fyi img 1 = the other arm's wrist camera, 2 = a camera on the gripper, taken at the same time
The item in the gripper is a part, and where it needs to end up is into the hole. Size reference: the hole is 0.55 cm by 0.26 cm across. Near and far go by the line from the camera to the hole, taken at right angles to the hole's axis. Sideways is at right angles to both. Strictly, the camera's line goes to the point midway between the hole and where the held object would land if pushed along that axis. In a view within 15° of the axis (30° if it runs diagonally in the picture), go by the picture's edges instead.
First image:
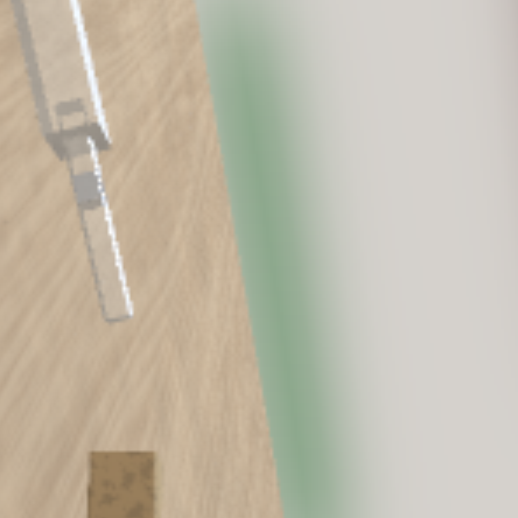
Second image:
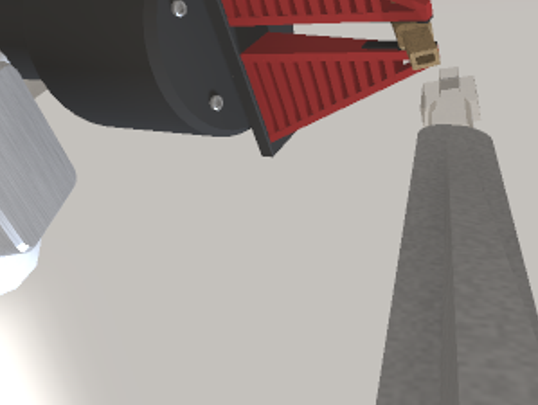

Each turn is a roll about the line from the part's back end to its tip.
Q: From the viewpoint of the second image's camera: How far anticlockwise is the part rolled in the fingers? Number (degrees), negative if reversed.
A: 14

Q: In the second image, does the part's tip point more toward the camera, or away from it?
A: Away
